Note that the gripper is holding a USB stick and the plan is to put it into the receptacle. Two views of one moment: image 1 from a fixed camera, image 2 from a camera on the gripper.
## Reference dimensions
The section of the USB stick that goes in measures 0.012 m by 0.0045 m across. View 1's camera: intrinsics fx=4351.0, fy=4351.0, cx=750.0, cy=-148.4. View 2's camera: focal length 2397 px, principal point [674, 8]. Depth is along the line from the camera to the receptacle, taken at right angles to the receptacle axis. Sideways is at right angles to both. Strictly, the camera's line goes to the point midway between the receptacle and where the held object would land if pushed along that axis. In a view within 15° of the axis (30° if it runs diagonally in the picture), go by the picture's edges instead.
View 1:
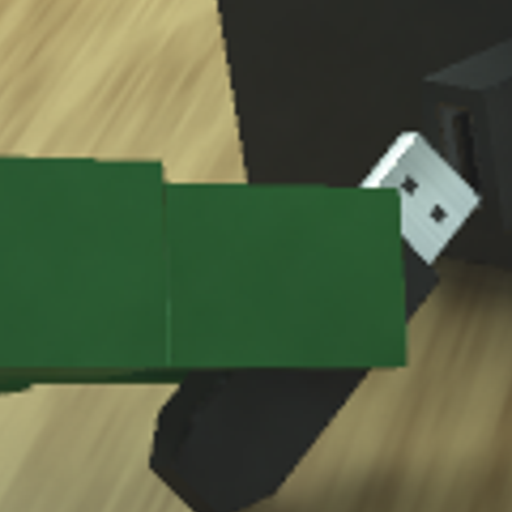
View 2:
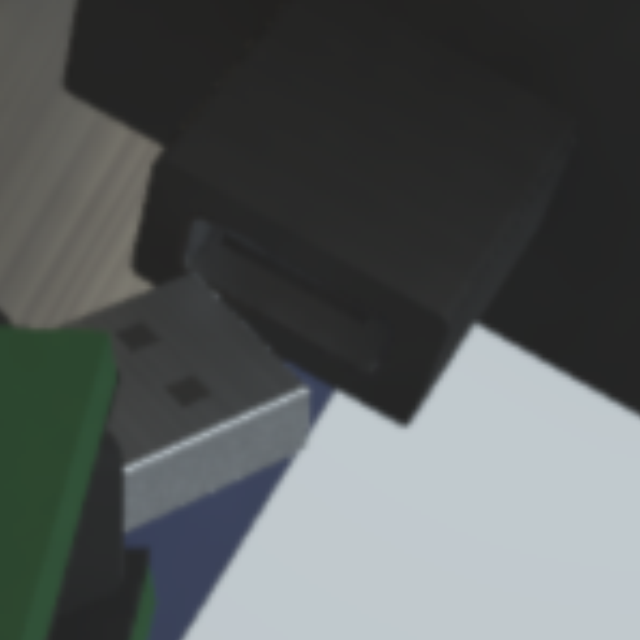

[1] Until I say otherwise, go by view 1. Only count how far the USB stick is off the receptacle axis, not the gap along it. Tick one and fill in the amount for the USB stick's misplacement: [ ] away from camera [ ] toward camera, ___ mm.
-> Toward camera, 0.9 mm
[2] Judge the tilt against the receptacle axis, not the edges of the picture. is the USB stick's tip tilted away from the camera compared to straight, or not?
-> no
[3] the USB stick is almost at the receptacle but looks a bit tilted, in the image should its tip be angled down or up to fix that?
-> its tip should be angled down.
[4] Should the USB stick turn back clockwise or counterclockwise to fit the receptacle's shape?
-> clockwise
